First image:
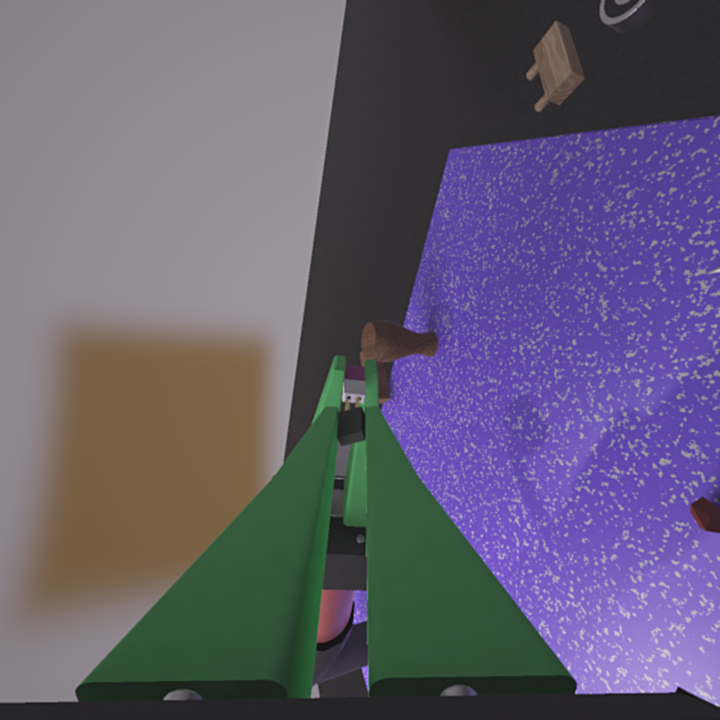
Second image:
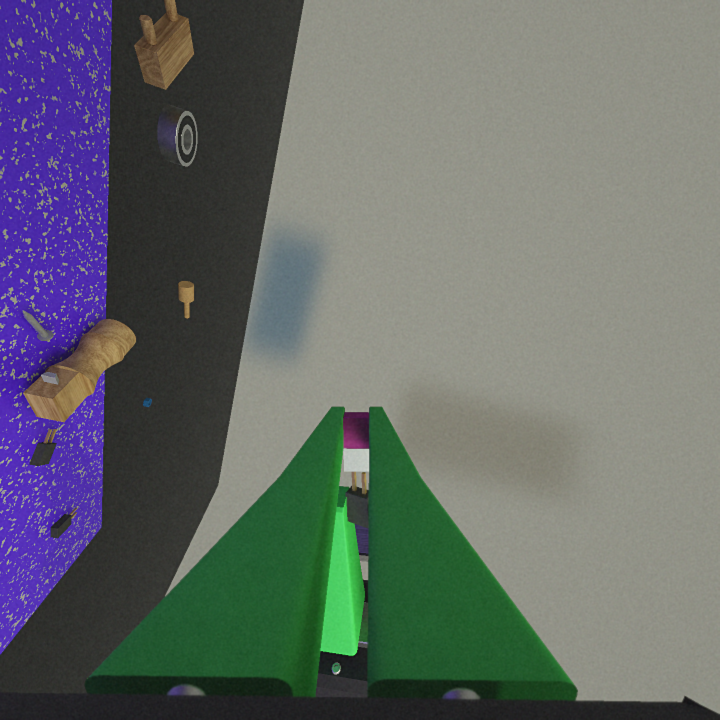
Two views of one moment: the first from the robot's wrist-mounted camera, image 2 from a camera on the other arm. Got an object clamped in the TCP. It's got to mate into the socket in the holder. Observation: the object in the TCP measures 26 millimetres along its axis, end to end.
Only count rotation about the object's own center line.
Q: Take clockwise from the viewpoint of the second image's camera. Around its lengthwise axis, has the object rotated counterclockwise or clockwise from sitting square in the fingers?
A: Clockwise
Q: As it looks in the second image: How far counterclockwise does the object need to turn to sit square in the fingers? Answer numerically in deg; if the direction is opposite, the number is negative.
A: +17.5
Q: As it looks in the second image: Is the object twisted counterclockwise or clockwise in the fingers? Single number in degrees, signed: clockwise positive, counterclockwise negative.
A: +17.5
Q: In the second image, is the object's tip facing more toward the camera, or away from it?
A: Toward
